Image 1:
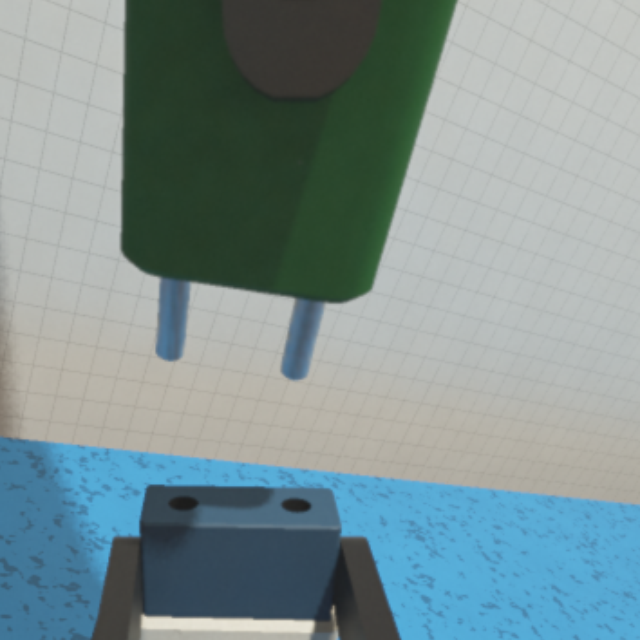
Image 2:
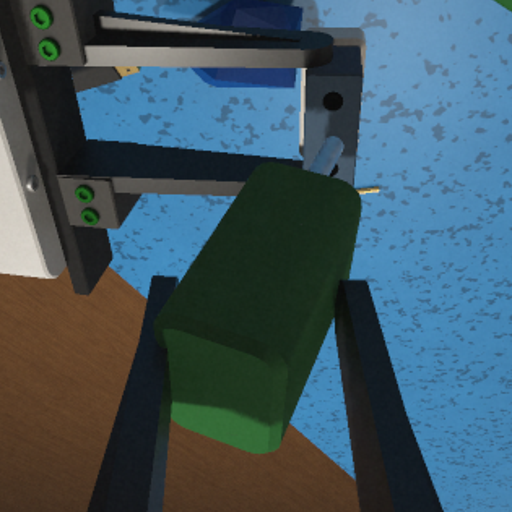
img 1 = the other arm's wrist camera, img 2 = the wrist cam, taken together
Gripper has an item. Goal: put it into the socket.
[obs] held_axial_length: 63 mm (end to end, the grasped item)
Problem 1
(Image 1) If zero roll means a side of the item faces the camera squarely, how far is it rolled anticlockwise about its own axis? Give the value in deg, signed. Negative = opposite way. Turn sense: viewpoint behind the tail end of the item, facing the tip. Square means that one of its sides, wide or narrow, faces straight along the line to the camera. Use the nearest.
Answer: 0
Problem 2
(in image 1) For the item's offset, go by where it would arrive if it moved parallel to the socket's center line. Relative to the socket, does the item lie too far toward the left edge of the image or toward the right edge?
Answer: It lies too far toward the left edge.
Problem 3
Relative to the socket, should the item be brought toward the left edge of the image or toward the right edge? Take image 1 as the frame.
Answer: It should be brought toward the right edge.
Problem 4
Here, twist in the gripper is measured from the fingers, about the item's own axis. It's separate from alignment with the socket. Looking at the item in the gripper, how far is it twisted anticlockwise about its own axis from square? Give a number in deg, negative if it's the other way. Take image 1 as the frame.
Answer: 1
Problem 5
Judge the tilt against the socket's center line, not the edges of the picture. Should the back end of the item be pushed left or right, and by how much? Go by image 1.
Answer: Left, 6°
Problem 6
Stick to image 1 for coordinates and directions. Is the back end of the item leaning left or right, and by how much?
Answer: Right, 6°
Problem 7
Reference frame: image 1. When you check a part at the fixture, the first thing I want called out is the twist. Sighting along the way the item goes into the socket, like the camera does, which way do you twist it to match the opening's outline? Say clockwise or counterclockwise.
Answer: counterclockwise
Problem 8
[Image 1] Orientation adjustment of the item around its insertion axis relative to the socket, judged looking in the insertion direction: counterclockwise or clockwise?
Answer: counterclockwise
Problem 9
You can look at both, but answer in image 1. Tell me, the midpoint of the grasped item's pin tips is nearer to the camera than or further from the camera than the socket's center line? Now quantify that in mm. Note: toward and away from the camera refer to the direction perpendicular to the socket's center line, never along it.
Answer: Nearer, 0.3 mm
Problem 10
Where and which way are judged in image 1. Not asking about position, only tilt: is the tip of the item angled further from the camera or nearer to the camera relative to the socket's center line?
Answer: Further
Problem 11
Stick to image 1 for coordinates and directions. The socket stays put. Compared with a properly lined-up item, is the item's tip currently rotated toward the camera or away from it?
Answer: The tip is rotated 17° away from the camera.
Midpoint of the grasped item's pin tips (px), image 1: (231, 364)
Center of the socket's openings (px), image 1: (239, 504)
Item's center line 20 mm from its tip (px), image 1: (251, 238)
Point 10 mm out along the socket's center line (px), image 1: (241, 450)
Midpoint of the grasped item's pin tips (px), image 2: (329, 178)
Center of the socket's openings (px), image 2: (330, 136)
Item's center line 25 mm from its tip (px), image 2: (292, 249)
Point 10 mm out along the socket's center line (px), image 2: (330, 155)
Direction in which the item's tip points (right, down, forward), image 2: [0.38, -0.67, 0.64]
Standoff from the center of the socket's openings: 24.4 mm
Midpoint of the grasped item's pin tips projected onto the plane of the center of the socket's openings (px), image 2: (330, 129)
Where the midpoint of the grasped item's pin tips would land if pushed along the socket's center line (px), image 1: (228, 504)
